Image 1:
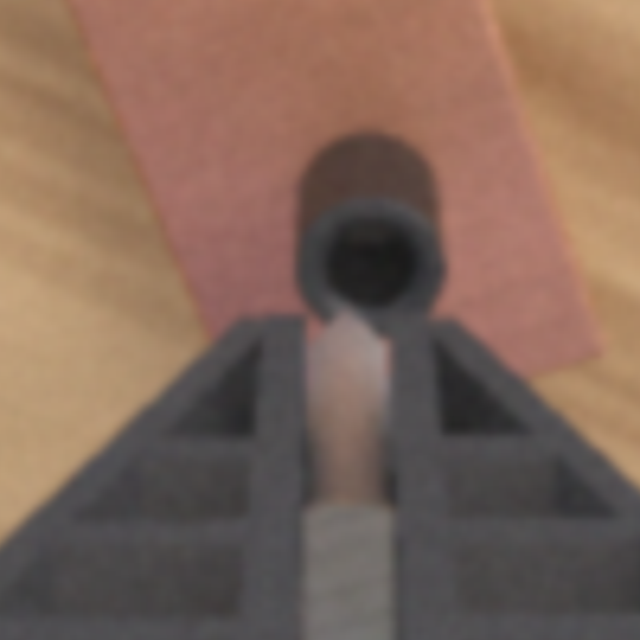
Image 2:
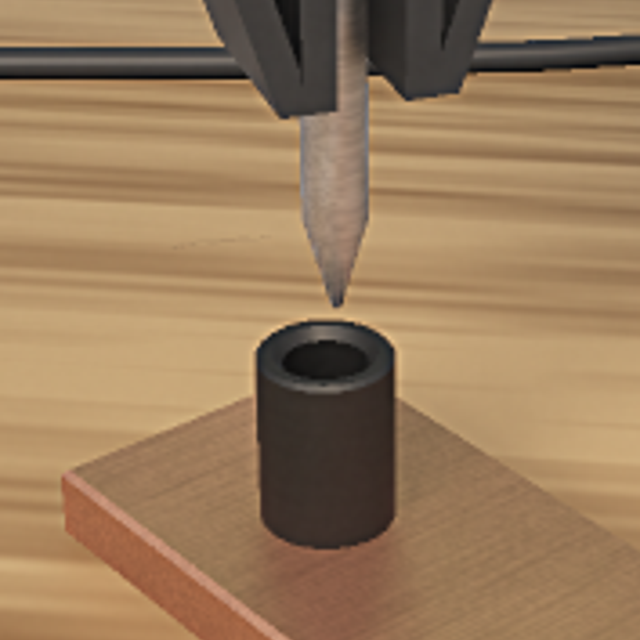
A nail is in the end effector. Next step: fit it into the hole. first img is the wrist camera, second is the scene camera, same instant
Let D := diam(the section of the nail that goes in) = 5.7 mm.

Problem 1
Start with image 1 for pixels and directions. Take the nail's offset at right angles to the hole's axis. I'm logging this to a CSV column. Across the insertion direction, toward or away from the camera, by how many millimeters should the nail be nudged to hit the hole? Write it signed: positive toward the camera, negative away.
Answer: 2.3
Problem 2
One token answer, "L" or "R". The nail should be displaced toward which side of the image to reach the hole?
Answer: R
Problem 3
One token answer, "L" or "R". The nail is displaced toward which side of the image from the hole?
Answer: L
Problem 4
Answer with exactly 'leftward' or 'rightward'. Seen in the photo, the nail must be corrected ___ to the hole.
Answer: rightward
